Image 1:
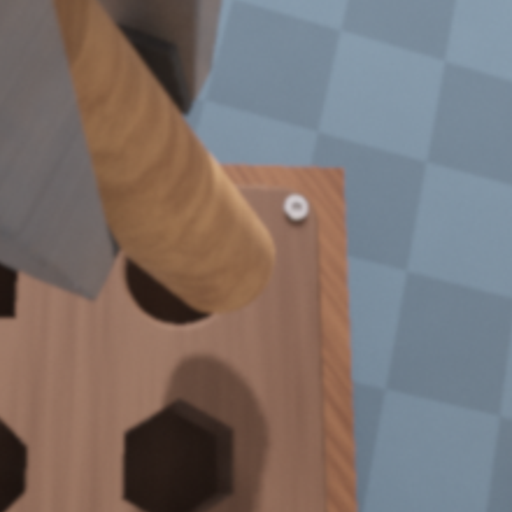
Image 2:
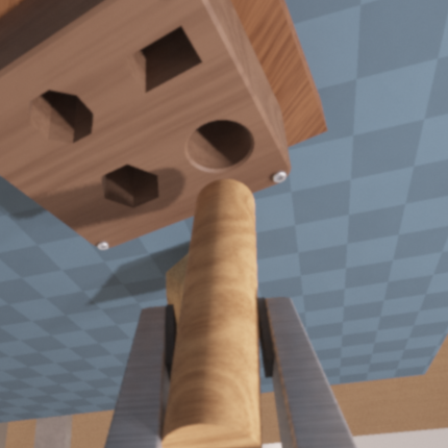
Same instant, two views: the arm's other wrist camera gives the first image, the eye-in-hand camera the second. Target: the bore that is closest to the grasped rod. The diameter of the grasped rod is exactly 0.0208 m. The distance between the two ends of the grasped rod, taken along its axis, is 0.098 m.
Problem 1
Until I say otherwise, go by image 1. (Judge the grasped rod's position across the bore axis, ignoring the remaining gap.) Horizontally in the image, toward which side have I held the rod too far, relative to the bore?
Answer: The right.
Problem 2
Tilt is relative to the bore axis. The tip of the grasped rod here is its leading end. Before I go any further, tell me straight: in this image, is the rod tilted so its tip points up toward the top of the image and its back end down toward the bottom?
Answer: No
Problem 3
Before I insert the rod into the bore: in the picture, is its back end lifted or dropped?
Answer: Lifted
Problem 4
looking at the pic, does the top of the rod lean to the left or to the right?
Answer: left
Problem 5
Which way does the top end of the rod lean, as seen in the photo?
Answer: Left
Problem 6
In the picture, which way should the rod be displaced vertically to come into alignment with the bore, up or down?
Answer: Up
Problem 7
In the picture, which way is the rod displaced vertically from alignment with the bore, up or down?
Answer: Down
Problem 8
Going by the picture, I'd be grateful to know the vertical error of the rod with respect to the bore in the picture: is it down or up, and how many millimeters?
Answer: Down, 2.1 mm
